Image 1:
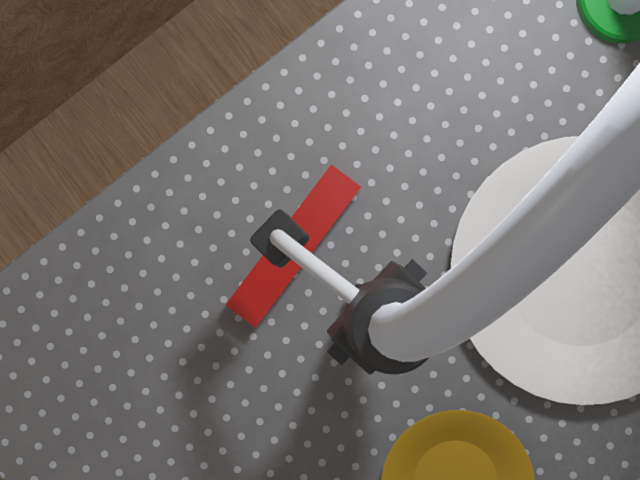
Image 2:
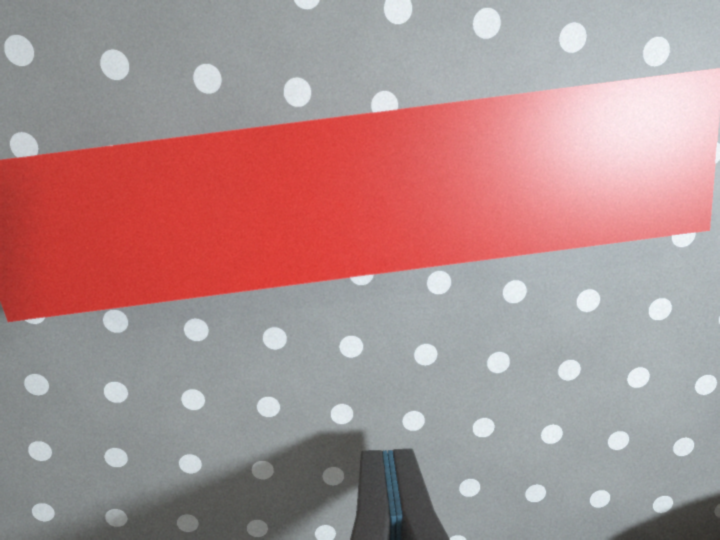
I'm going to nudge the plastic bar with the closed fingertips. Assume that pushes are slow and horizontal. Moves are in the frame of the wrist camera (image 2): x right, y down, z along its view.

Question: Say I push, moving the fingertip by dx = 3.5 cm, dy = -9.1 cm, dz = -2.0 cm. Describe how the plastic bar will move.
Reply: It slides, and turns counterclockwise by about 25° (seen from above).

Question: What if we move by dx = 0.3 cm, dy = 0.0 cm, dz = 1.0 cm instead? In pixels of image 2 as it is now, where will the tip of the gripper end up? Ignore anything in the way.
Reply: (394, 459)

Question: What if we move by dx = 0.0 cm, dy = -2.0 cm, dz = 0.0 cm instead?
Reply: (386, 407)

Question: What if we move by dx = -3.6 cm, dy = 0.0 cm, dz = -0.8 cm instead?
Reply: (254, 490)
